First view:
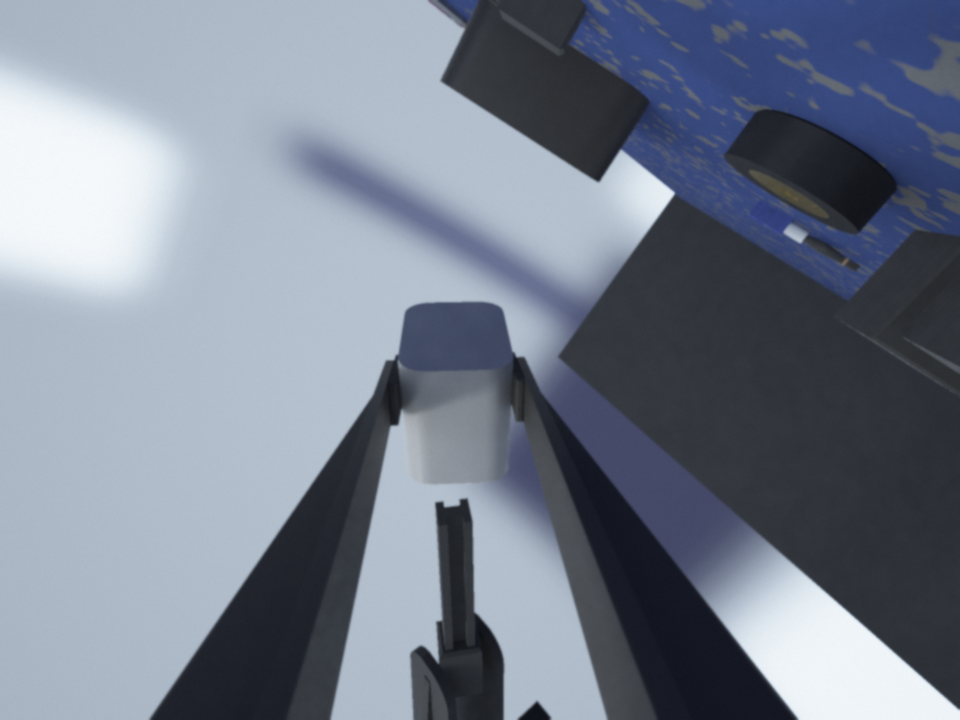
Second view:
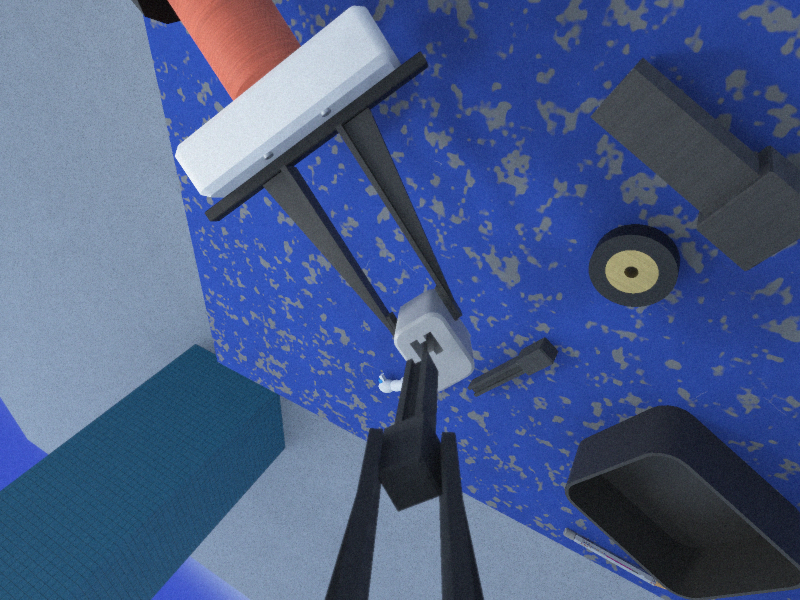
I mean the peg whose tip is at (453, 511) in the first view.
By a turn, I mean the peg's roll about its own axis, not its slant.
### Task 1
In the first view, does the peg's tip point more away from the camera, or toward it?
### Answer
Toward

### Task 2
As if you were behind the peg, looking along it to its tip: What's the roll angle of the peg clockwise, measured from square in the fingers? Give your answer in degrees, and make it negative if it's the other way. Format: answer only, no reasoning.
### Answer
-29
